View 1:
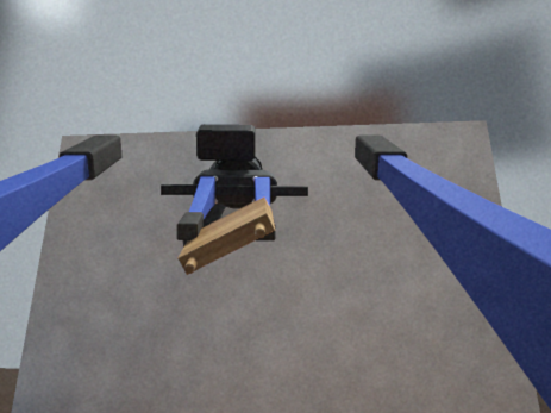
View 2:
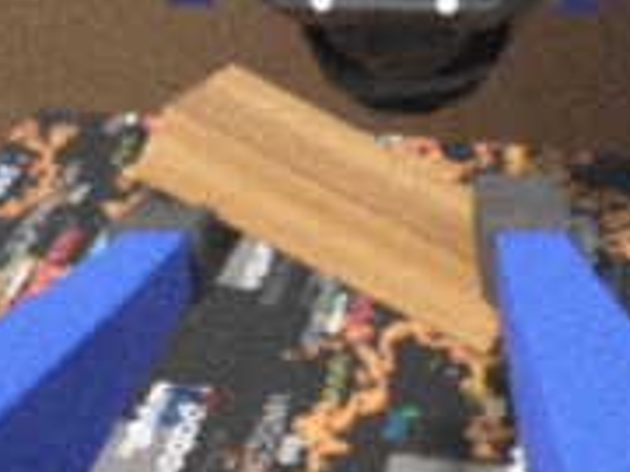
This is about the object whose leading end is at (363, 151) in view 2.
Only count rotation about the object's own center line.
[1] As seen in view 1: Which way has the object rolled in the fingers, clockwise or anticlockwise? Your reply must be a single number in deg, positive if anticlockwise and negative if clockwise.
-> 28
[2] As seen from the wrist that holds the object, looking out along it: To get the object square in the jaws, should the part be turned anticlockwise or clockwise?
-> anticlockwise
